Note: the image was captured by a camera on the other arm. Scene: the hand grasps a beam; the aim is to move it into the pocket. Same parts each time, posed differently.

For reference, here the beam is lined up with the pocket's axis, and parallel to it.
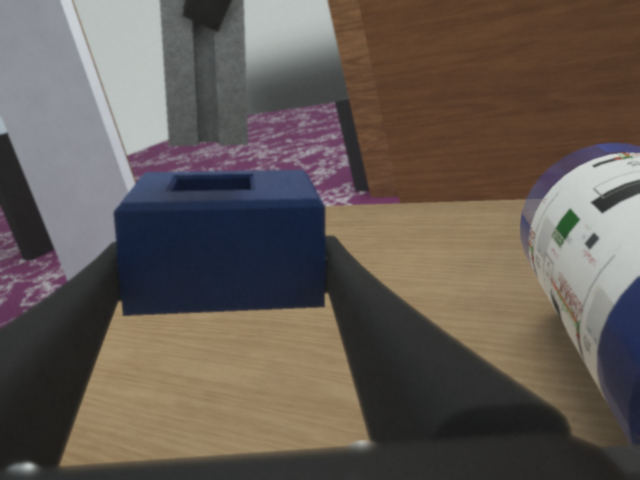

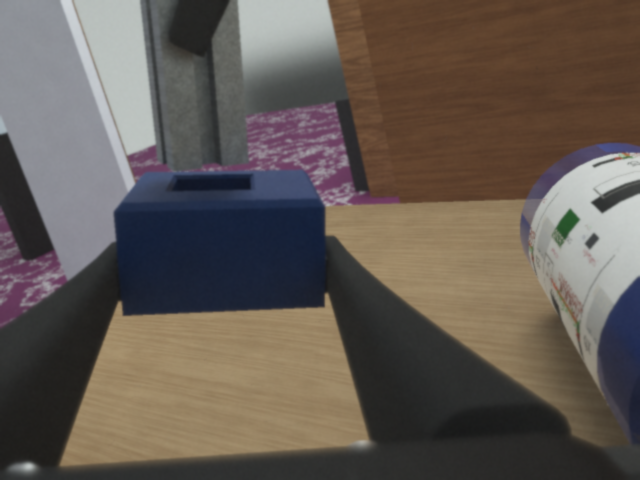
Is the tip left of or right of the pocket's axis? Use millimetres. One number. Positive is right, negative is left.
-3

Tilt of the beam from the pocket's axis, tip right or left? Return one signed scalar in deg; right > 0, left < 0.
2

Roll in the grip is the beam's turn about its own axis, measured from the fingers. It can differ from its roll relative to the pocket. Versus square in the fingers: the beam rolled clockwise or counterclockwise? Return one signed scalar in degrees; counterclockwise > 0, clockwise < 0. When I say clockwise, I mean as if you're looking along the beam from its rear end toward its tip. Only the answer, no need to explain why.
19

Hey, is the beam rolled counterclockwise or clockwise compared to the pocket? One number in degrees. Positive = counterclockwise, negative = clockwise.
19
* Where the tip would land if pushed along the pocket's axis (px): (203, 182)

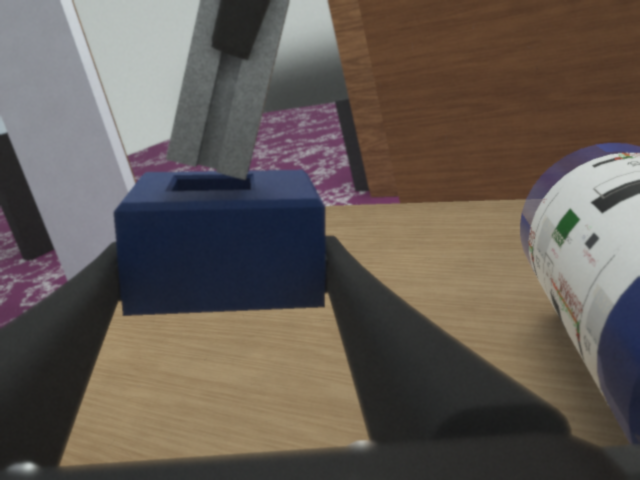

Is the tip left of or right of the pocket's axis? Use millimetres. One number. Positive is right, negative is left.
0

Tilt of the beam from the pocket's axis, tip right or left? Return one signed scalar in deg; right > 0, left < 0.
-15

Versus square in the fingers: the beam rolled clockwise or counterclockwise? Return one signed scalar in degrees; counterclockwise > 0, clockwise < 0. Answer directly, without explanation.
-1

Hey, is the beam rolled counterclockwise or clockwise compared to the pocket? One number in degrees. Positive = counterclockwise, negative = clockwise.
-4

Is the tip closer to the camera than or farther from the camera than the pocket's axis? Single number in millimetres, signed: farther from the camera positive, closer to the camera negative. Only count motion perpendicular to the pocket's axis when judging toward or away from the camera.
-7
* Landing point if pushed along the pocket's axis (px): (210, 186)

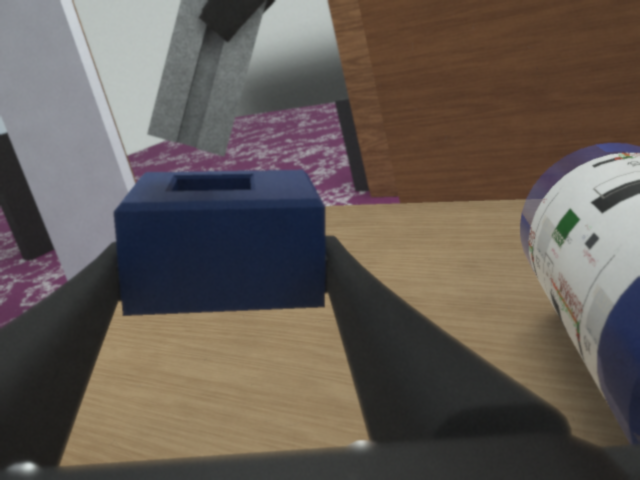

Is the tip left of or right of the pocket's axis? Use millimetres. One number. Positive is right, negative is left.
-6

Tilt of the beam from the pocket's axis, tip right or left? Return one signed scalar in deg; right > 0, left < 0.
-17

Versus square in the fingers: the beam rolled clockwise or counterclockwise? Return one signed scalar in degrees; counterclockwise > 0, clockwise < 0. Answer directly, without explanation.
0

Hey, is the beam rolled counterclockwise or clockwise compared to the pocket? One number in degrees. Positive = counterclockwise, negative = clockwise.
1
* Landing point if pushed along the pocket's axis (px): (190, 182)
